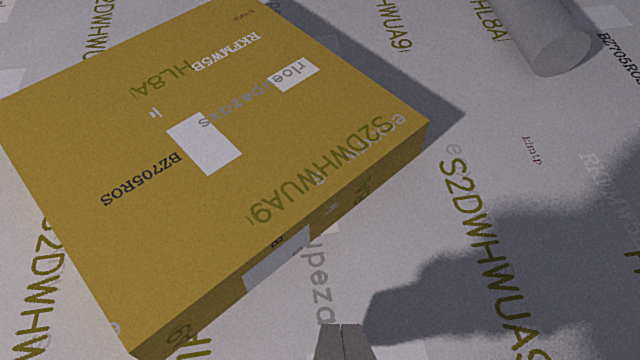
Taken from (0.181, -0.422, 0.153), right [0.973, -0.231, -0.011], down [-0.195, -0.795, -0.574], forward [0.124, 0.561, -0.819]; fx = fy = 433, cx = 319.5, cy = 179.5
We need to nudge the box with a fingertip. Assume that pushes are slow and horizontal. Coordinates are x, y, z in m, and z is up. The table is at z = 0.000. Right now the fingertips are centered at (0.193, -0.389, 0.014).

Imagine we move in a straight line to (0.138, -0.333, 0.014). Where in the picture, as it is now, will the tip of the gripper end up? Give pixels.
(153, 227)

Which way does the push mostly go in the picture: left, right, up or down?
left

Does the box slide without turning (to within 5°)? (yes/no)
no

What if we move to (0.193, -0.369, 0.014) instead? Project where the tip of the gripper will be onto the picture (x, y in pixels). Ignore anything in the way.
(325, 285)
